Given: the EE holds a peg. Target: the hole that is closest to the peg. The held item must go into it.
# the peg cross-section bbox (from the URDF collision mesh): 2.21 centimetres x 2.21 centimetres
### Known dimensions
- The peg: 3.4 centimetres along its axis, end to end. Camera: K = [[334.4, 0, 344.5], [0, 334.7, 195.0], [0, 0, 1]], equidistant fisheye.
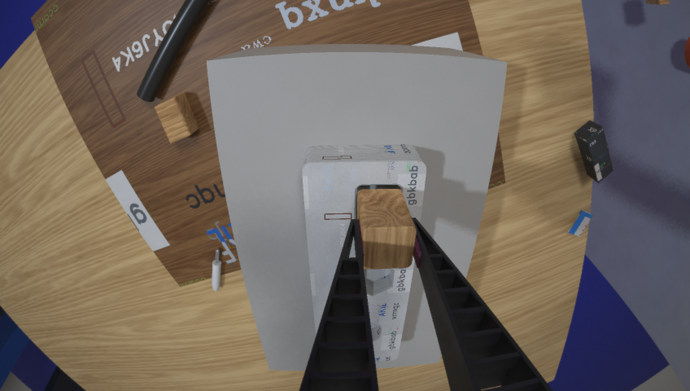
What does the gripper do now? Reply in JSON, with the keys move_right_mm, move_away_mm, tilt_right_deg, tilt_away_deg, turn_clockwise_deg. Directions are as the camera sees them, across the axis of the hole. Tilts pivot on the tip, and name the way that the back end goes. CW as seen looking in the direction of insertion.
{"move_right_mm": 0.0, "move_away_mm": -0.1, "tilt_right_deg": 0, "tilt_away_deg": 0, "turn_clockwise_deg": 0}
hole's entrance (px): (378, 205)
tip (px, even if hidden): (379, 208)
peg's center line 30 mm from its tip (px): (387, 244)
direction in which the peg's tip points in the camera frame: [-0.03, -0.48, 0.88]
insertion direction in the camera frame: [-0.04, -0.48, 0.88]
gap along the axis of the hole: 2.7 mm
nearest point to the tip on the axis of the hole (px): (379, 208)
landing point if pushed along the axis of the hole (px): (378, 205)
